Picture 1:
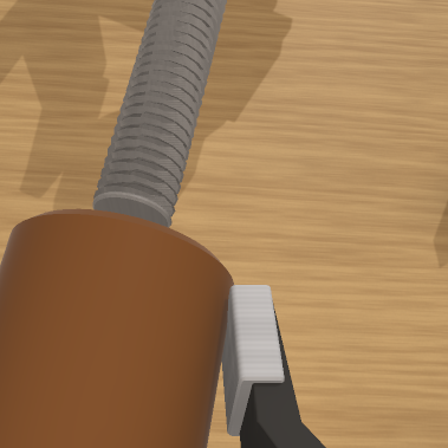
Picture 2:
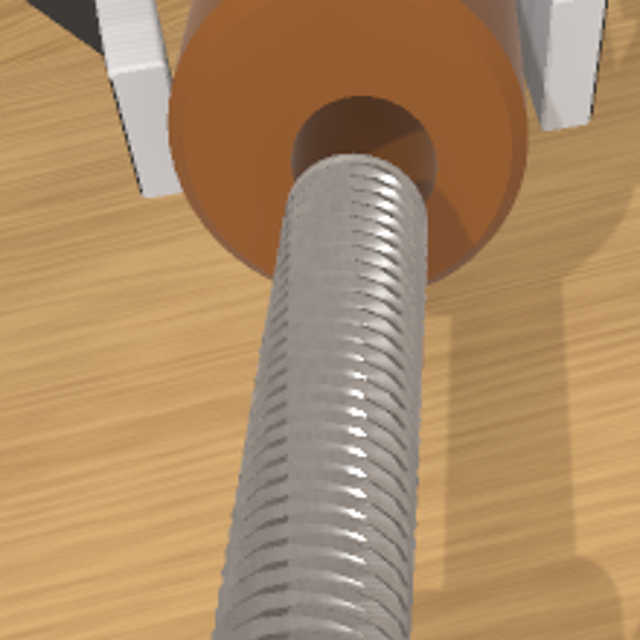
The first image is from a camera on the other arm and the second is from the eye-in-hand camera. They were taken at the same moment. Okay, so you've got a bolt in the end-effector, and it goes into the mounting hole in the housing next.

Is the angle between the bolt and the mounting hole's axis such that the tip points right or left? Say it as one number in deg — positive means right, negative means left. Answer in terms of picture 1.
-1
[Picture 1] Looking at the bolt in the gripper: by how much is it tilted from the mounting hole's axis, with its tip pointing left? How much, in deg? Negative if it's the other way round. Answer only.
1
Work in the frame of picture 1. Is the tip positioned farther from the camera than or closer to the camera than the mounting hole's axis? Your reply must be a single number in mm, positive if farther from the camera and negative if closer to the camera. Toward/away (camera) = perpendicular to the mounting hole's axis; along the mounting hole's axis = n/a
0.5
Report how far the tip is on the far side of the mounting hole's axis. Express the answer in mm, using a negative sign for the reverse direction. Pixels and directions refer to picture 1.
0.5
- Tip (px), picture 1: (130, 217)
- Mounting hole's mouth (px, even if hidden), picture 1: (115, 261)
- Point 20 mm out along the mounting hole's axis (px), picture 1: (134, 186)
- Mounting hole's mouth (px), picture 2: (364, 166)
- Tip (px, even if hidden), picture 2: (356, 217)
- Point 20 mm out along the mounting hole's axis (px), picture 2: (360, 245)
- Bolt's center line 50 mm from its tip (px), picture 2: (331, 455)
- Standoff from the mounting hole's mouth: 12.1 mm
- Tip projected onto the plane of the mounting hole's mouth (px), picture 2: (359, 171)
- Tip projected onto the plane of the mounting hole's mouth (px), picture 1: (119, 262)
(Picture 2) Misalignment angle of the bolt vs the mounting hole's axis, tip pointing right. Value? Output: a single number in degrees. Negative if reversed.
2
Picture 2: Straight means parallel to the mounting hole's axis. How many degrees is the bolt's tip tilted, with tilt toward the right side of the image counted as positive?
2°
